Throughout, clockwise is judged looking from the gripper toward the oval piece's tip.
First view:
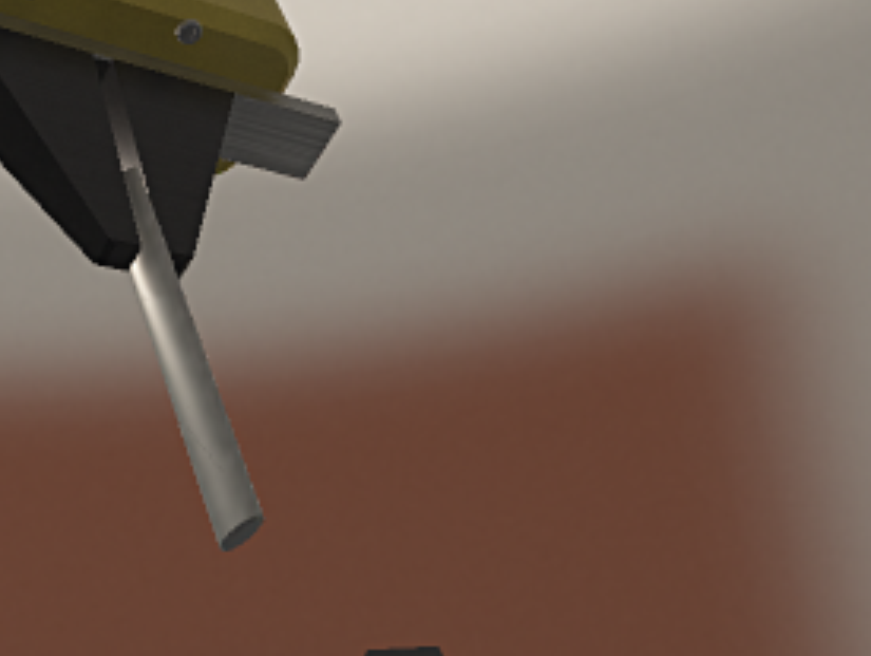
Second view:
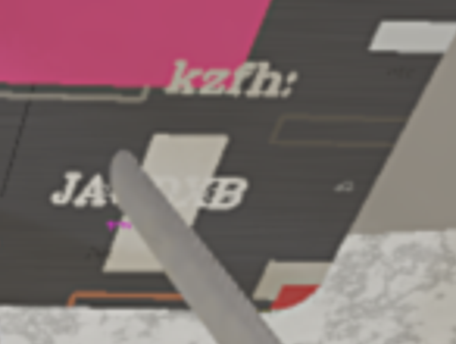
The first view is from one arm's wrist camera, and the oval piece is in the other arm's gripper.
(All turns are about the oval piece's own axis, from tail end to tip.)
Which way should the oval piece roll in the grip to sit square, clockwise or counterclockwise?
Clockwise
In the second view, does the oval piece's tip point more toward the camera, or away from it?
Away
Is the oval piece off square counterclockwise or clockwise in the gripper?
Counterclockwise
